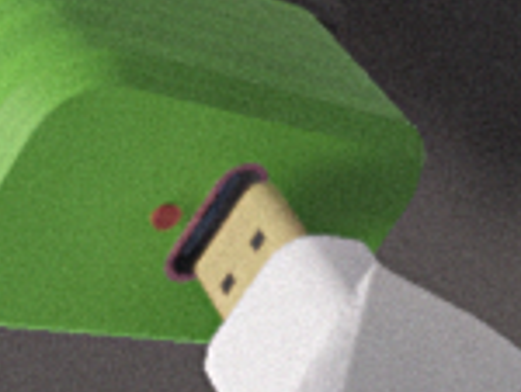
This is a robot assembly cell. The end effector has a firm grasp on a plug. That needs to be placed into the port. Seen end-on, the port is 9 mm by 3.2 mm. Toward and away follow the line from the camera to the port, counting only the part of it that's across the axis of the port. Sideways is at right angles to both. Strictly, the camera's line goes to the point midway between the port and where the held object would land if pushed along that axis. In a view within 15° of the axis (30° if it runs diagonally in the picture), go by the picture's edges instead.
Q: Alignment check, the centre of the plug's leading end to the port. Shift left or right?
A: Left
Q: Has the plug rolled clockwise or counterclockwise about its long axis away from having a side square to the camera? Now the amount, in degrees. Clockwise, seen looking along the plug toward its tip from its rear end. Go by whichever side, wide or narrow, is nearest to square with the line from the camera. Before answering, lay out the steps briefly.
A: Across its tip, its midline runs from [202, 274] to [267, 180]
Square to the camera, that would run from [180, 263] to [287, 193]
So it's rolled about 35° counterclockwise
=> Counterclockwise, 35°
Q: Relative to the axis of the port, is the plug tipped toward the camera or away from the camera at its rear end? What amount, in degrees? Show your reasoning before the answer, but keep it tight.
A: If it were straight, the plug would be seen about 52° from end-on
It's seen about 53° from end-on
Its rear end leans 53 - 52 = 1° away from the camera, so its tip points toward the camera
=> Away, 1°
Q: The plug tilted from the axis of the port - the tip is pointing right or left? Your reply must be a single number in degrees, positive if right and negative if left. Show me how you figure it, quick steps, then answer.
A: Tip at [234, 228]
10 mm back along its center line: [307, 339]
If it were straight, that would be at [312, 335]
The difference has a component of 6.8 px left
At about 16.76 px/mm, that's 6.8 / 16.76 = 0.4 mm
Its rear end leans asin(0.4 / 10) = 2° that way, so its tip points right
=> 2
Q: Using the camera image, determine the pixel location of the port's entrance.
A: [216, 223]
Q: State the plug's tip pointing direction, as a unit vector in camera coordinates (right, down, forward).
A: [-0.49, -0.60, 0.63]
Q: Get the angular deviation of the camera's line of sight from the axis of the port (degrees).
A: 52°
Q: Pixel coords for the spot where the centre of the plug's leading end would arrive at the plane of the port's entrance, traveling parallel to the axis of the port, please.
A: [224, 215]
